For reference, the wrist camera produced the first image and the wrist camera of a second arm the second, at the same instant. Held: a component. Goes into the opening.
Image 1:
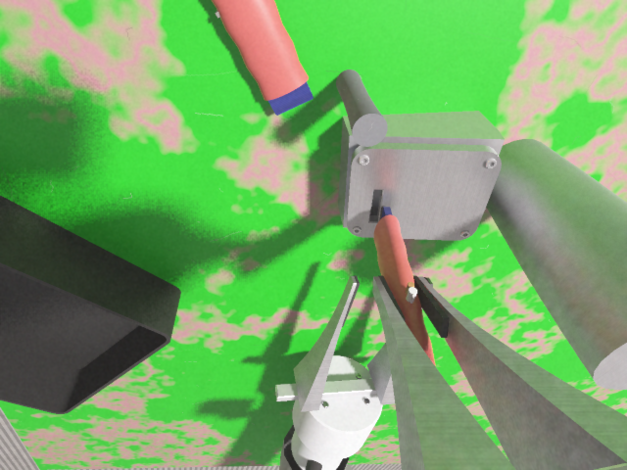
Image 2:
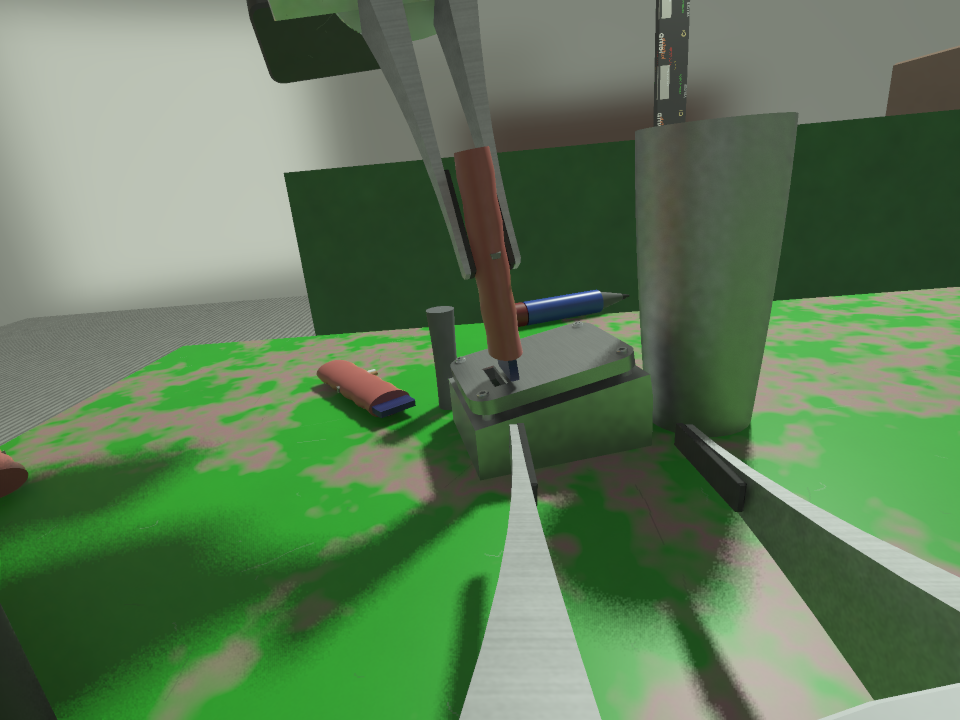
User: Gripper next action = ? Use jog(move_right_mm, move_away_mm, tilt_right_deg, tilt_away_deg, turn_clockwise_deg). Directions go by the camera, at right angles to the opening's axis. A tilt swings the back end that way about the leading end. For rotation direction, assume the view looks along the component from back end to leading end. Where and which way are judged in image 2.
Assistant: jog(-5.8, 6.0, -3, -1, -1)
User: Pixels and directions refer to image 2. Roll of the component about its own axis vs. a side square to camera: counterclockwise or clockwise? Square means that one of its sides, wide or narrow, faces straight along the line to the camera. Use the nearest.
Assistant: counterclockwise
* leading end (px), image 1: (383,220)
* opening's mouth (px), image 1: (375,207)
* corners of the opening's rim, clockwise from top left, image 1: (373,190), (382,190), (377,222), (369,222)
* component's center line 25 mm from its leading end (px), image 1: (391,256)
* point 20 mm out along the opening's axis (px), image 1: (379,233)
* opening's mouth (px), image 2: (494,375)
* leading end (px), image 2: (508,372)
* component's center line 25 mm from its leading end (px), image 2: (498,310)
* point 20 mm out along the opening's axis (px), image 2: (482,328)
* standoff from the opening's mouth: 2.3 mm
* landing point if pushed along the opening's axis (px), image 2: (510,378)
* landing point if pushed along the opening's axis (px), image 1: (383,218)
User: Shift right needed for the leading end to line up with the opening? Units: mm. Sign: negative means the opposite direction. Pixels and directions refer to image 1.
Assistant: -3.0
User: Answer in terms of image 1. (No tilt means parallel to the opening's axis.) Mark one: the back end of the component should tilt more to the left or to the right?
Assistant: left
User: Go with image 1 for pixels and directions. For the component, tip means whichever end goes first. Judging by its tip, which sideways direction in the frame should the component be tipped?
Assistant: Right
